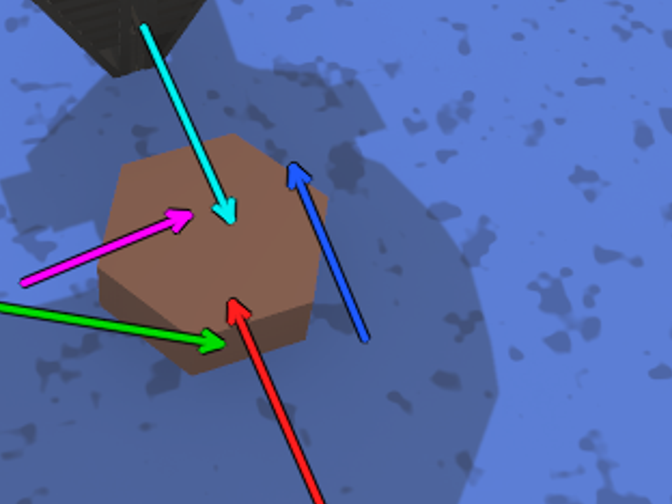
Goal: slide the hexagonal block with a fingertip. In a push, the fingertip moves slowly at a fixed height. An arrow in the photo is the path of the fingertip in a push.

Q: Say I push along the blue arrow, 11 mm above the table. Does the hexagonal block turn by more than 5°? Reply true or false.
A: true
